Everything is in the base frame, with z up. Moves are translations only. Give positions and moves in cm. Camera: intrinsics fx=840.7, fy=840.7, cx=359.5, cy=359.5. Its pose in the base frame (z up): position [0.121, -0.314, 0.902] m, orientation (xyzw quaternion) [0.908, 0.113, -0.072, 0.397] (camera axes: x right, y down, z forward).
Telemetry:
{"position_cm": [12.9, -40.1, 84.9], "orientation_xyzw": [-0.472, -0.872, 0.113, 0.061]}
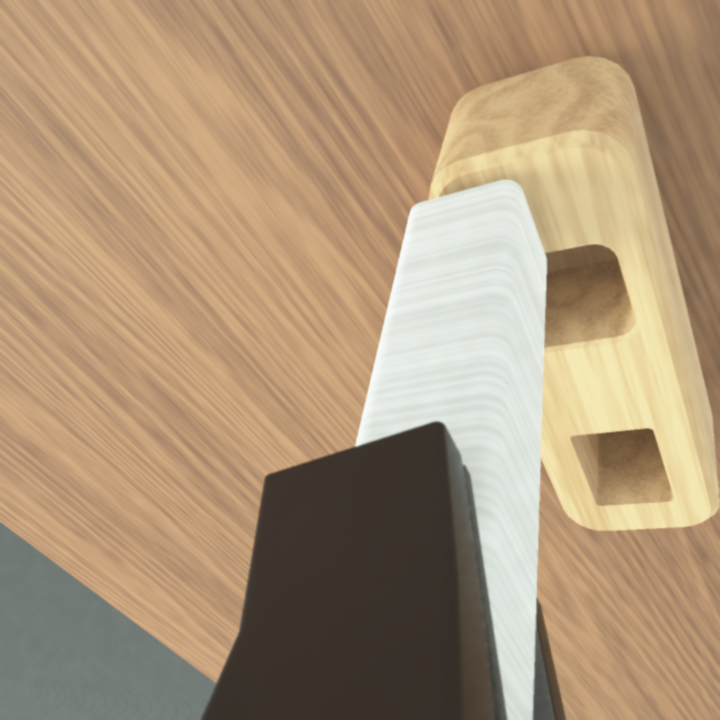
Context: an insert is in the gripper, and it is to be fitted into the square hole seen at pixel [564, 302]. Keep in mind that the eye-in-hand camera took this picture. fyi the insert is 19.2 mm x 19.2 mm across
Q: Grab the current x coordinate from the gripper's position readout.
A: 12.9 cm
